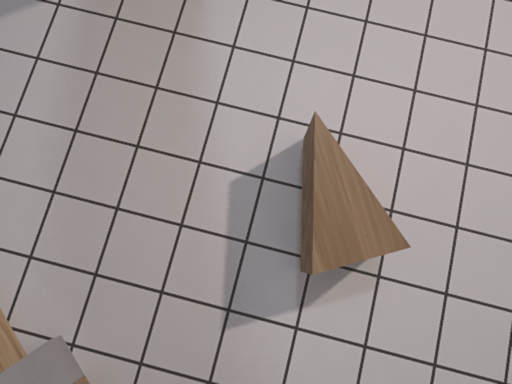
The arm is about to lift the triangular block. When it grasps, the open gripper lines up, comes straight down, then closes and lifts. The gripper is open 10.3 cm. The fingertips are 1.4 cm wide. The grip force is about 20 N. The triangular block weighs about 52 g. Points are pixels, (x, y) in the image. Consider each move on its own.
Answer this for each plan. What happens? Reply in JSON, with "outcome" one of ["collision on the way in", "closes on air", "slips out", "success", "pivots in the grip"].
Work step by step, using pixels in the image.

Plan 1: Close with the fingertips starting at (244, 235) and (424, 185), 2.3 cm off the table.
Way in: clear.
The fingers overlap it by 2.2 cm from their tips.
Width at the pads: 3.4 cm
Once gripped, the pads press on it about 20° from head-on.
Weight: about 52 g
Center of mass: (335, 213), 0.2 cm horizontally from the middle of where it's gripped
The pads can hold that.
Answer: {"outcome": "success"}

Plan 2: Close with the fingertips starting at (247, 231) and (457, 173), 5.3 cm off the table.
Way in: clear.
Between the pads: nothing. They close 0.8 cm short of it.
Answer: {"outcome": "closes on air"}

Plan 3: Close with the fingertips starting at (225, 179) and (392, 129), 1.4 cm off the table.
Way in: clear.
The fingers overlap it by 3.0 cm from their tips.
Width at the pads: 1.2 cm
Once gripped, the pads press on it about 20° from head-on.
Weight: about 52 g
Center of mass: (335, 213), 3.8 cm horizontally from the middle of where it's gripped
The pads can hold that.
Answer: {"outcome": "success"}
